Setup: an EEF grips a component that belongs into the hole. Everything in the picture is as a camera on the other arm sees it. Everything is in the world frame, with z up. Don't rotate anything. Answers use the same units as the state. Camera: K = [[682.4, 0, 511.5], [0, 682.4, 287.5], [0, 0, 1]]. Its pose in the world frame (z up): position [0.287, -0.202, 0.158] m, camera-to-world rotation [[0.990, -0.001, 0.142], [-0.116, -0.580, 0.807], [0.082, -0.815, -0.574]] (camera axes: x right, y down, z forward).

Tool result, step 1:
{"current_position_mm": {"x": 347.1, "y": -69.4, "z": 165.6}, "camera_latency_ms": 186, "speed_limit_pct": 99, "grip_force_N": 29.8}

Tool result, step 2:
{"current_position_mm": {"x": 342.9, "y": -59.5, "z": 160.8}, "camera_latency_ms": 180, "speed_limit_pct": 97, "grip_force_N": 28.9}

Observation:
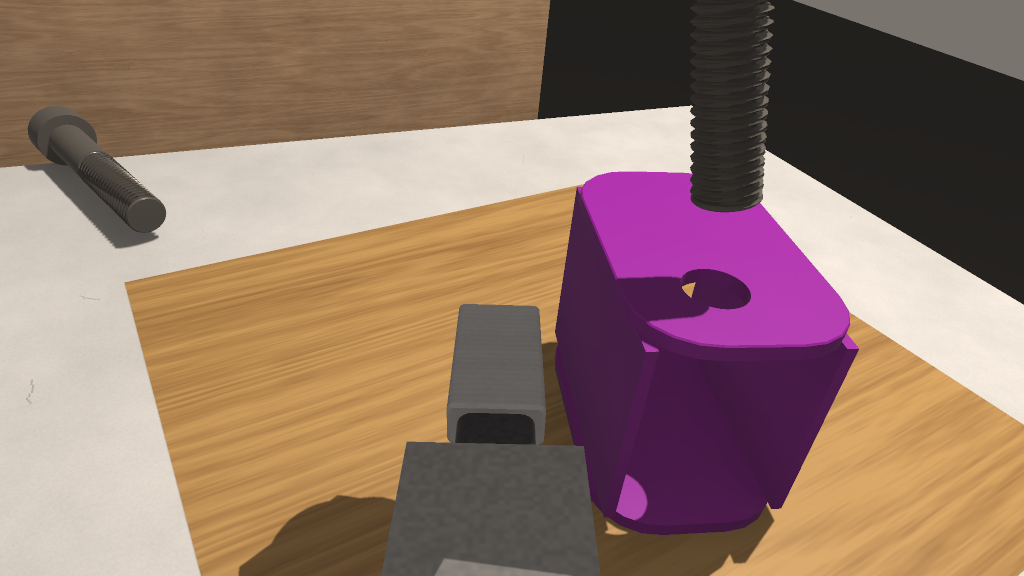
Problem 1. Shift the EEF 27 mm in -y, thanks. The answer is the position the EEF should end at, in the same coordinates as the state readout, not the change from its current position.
{"x": 342.9, "y": -86.5, "z": 160.8}
